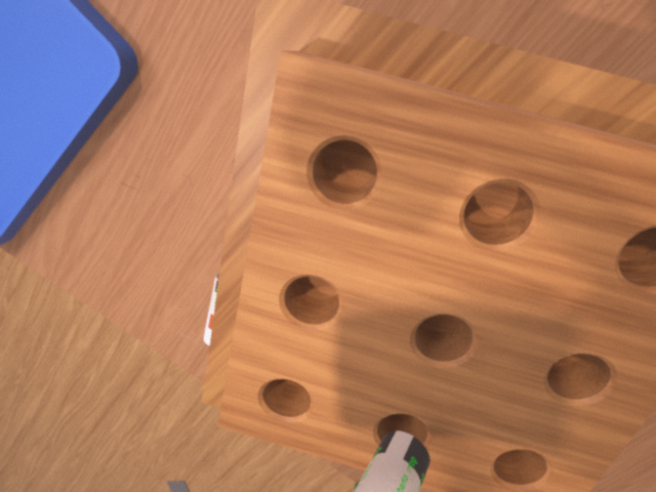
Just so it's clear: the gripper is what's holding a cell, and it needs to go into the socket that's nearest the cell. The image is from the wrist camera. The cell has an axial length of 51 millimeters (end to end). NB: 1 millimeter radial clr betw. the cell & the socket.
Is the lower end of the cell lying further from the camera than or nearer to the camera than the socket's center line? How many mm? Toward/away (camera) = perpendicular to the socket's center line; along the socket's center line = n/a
8.9 mm nearer
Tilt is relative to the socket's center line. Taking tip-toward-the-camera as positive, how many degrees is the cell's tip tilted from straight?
-3.3 degrees
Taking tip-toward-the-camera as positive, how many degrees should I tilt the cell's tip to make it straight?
3.3 degrees
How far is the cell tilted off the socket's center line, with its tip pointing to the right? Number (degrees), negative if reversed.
20.0
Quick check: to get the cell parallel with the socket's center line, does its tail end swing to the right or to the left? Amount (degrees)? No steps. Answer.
20.0° right
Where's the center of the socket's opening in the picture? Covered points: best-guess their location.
(402, 435)
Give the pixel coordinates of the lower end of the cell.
(406, 451)
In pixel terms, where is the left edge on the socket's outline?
(376, 434)
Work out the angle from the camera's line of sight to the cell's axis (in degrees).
49.2
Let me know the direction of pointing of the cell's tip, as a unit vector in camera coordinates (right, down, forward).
[0.48, -0.34, 0.81]
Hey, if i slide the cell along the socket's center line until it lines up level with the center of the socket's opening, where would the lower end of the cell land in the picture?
(405, 415)
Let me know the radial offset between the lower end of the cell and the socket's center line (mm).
9.0
